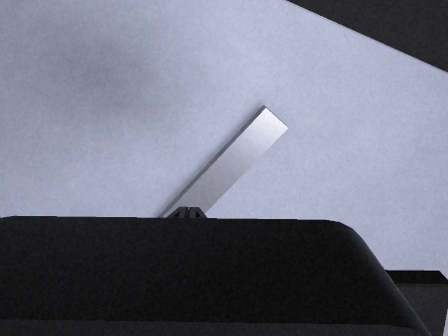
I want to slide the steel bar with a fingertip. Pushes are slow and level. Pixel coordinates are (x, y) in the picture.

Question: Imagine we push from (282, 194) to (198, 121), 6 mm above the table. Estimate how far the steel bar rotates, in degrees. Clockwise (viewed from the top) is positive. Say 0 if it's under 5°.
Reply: -42
